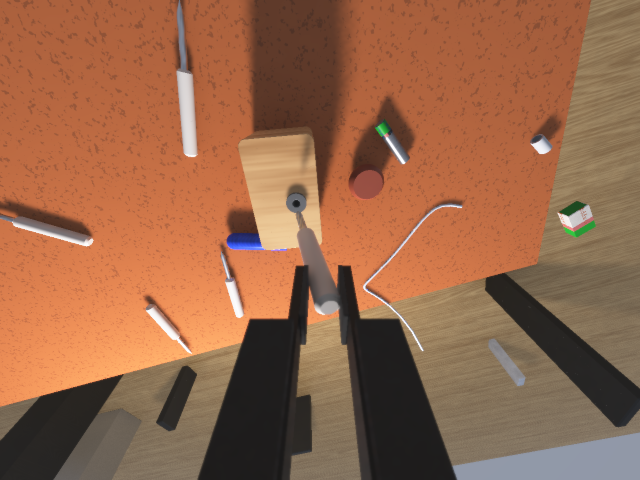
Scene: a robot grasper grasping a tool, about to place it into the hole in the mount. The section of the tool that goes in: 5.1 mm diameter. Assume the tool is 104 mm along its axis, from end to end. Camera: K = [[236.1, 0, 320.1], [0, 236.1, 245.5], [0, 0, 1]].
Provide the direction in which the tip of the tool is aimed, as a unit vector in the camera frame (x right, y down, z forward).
[-0.20, -0.49, 0.85]

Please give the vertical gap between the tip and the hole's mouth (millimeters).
8.6 mm

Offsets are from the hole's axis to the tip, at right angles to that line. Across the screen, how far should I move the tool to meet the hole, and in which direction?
1.5 mm to the left

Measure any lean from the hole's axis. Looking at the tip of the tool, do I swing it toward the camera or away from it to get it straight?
Toward

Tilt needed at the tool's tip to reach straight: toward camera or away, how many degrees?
Toward, 2°

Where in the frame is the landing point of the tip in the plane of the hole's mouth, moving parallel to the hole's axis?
(297, 207)

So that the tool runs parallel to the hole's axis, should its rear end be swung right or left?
left

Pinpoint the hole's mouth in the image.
(296, 203)

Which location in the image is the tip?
(297, 211)

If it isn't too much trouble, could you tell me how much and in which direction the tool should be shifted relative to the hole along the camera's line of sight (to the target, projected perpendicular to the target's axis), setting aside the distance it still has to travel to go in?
2.9 mm toward the camera

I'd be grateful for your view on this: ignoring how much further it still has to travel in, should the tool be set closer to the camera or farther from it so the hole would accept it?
closer

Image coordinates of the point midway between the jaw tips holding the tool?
(323, 278)
